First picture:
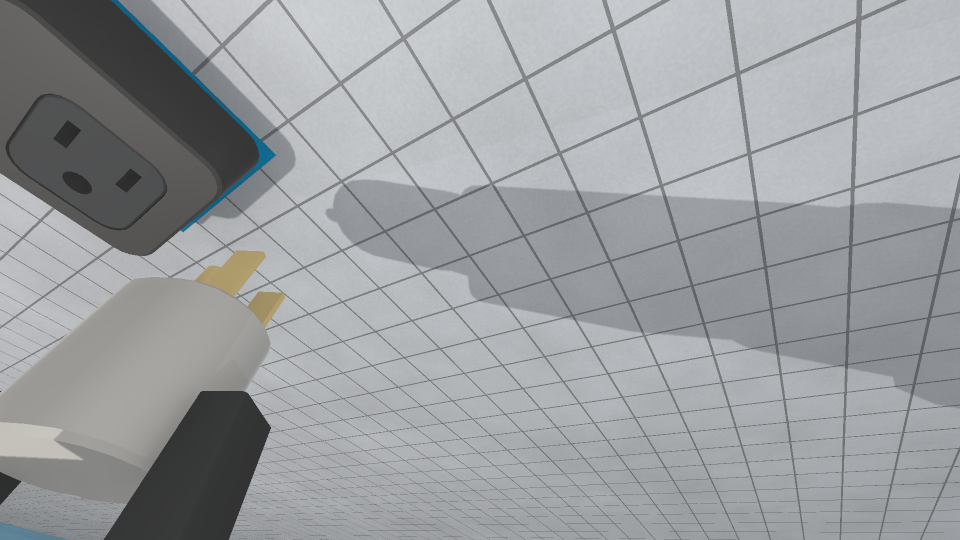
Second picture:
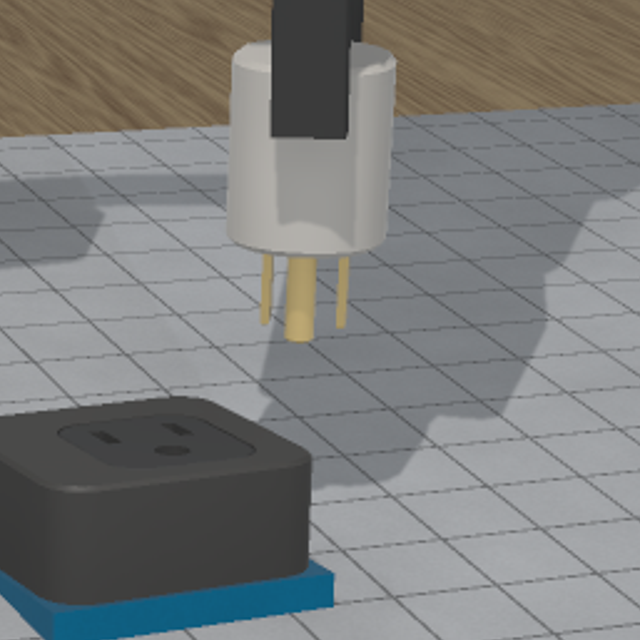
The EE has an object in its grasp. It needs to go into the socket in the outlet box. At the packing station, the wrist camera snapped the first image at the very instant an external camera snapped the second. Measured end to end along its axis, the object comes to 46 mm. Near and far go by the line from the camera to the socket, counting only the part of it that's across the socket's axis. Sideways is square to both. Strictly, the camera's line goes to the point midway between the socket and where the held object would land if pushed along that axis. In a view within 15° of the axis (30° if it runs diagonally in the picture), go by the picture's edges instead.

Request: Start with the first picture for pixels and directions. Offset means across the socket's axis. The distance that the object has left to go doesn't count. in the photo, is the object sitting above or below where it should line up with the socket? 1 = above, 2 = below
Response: 2
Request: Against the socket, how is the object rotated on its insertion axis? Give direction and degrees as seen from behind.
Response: Clockwise 33°
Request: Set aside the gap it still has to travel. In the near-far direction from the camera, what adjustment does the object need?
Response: Move it farther from the camera.
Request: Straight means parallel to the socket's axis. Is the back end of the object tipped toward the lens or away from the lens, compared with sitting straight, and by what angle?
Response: Away from the lens, 2°
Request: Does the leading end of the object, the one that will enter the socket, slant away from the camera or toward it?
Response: toward
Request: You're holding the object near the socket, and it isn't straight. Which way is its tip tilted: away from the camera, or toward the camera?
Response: toward
